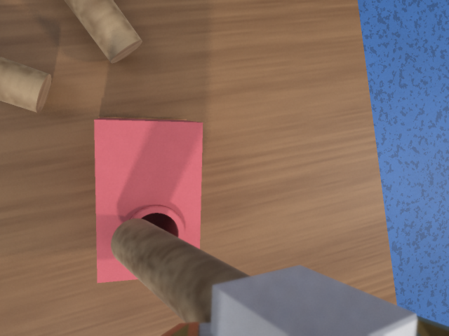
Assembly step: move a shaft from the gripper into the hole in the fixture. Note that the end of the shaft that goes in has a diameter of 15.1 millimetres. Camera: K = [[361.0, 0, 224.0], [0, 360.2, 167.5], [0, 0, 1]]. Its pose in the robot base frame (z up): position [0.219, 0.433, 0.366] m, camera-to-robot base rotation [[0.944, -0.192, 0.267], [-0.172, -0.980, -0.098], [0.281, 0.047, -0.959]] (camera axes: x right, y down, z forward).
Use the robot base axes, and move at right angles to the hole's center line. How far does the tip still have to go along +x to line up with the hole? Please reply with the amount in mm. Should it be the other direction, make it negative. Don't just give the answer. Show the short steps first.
Move right ≈ 7.0 mm, along [1.00, 0.01, 0.02]
Move to the far side ≈ 1.0 mm, along [0.01, -0.99, -0.10]
x: 7.0 × 1.0 + 1.0 × 0.01 = 7.0 mm
Answer: 7.0

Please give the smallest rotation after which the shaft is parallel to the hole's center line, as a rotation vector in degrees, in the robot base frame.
[0, -18, -2]

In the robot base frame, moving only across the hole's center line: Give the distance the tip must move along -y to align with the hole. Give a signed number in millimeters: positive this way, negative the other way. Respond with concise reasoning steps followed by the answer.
Move right ≈ 7.0 mm, along [1.00, 0.01, 0.02]
Move to the far side ≈ 1.0 mm, along [0.01, -0.99, -0.10]
y: 7.0 × 0.01 + 1.0 × -0.99 = -0.9 mm
Answer: 0.9

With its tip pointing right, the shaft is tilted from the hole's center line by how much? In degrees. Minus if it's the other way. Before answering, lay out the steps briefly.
Tip at (134, 241)
50 mm back along its center line: (221, 302)
If it were straight, that would be at (145, 331)
The difference has a component of 80.9 px right
At about 5.13 px/mm, that's 80.9 / 5.13 = 15.8 mm
Its back end leans asin(15.8 / 50) = 18° that way, so its tip points left
Answer: -18

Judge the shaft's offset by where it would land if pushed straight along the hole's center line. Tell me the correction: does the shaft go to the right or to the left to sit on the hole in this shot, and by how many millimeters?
To the right, 7.0 millimeters

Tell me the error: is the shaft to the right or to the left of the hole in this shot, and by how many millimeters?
To the left, 7.0 millimeters

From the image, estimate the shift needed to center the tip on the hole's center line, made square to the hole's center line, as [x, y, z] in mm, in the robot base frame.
[7.0, -0.9, 0.0]

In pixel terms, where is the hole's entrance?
(155, 235)

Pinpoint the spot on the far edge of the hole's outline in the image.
(159, 256)

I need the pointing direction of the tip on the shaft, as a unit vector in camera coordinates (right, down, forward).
[-0.57, -0.09, 0.82]

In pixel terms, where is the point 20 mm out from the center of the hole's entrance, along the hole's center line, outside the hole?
(162, 258)

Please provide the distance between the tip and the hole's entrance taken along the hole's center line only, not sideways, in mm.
3.7 mm

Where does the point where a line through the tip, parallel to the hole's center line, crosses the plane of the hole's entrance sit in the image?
(133, 237)

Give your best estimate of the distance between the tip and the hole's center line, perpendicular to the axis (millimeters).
7.1 mm
